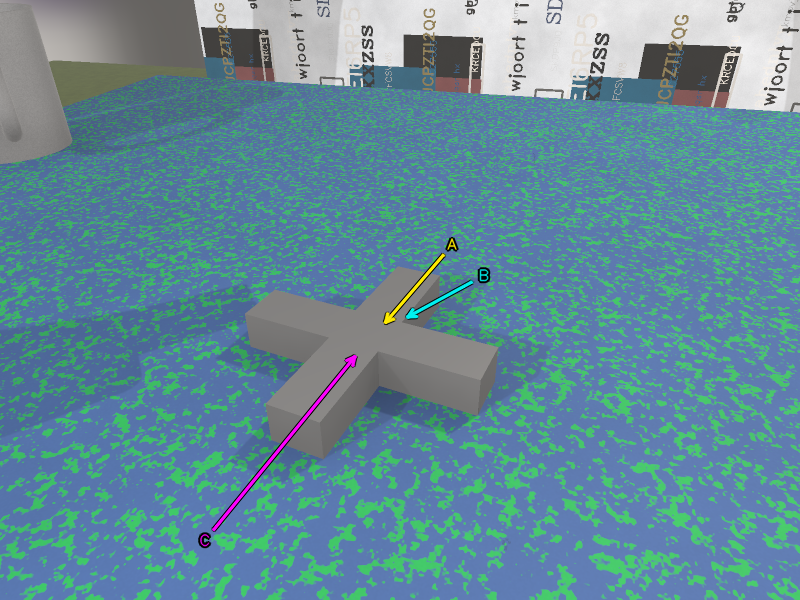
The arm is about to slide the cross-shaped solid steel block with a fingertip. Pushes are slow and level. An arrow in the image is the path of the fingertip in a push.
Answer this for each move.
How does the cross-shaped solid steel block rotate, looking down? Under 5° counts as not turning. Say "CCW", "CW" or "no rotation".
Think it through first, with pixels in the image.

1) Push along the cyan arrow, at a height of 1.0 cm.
Center of mass: (366, 346)
Path: (471, 282) to (407, 316)
Looking along the push, its line passes 0.1 cm right of the center of mass.
The fingertip meets that side 69° from head-on, so it slides along it, and the force ends up right of the center of mass.
That turns it counterclockwise.
Answer: CCW
